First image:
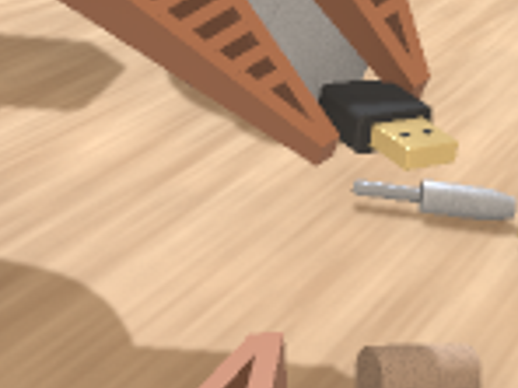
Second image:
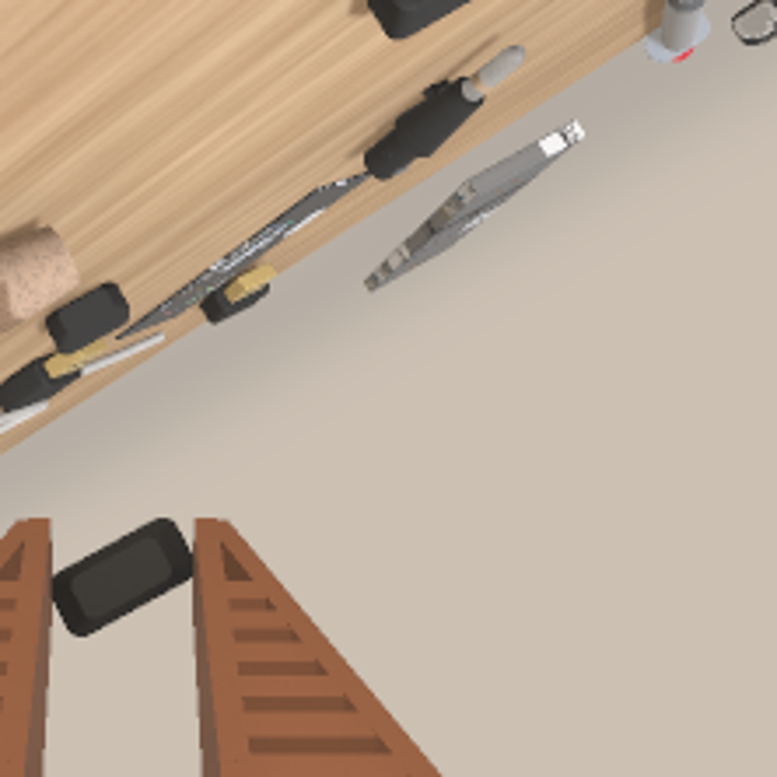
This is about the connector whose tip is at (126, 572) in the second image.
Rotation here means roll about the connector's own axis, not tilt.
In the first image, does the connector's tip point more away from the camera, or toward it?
Toward

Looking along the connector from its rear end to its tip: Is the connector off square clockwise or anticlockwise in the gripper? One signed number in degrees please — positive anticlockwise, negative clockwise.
28

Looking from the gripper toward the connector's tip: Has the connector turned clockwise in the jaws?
No

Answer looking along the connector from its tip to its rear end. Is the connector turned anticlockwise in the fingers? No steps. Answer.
No
